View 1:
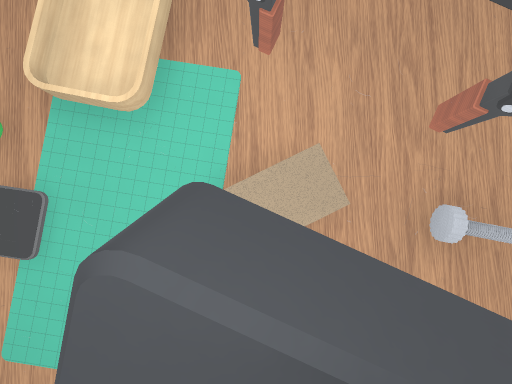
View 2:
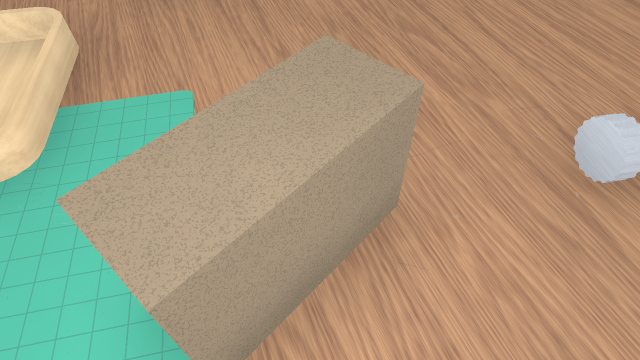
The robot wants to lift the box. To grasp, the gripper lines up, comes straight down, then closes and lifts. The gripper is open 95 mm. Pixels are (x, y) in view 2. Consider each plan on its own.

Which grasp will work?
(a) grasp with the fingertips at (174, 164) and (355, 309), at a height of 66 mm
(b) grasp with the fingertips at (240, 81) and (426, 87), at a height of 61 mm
(a)
